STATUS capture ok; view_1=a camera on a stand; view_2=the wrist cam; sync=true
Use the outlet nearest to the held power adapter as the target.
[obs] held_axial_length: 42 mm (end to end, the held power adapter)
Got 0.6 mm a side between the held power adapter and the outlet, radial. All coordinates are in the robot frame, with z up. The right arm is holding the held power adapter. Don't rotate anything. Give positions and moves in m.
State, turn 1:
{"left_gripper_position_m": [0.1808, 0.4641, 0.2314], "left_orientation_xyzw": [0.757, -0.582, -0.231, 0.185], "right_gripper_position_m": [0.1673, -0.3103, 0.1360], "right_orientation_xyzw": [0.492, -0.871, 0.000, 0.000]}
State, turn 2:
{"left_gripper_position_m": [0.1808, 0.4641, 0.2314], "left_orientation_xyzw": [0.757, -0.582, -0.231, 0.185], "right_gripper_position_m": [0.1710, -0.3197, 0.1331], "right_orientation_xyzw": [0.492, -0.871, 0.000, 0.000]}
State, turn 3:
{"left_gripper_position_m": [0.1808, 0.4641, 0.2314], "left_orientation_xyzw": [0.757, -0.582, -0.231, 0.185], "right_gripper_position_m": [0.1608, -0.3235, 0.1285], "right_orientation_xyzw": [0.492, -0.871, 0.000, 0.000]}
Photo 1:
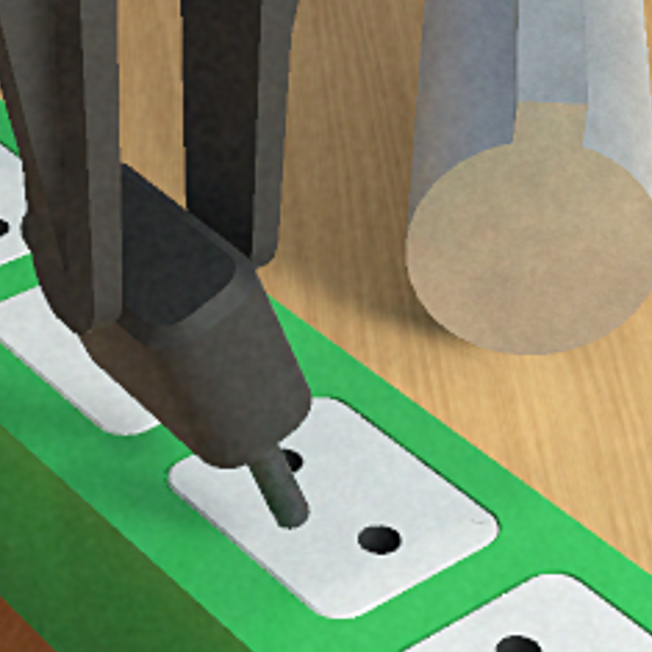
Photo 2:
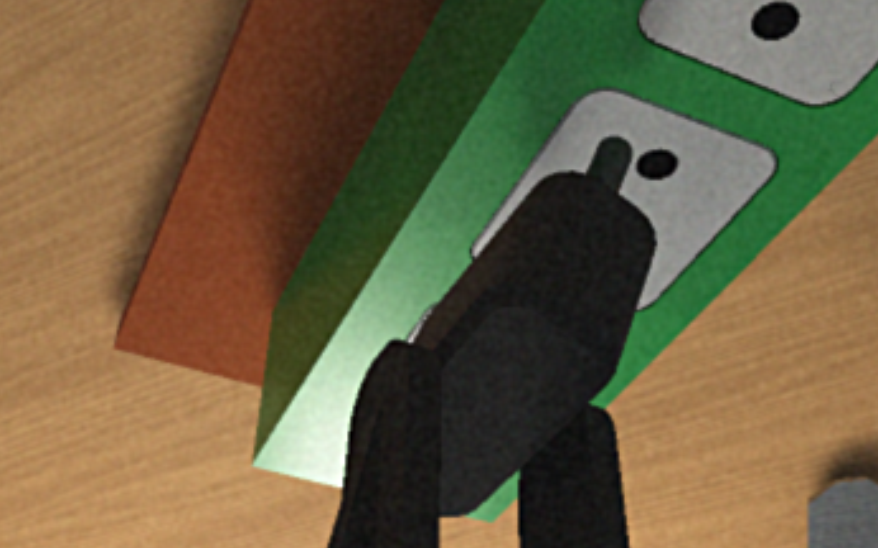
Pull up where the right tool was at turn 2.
[0.1710, -0.3197, 0.1331]
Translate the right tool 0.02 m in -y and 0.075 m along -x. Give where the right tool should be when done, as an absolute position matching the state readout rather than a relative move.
[0.0858, -0.3435, 0.1285]
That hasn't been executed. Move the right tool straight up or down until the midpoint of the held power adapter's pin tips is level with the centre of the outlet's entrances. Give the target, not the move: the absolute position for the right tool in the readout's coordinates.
[0.1608, -0.3235, 0.1227]
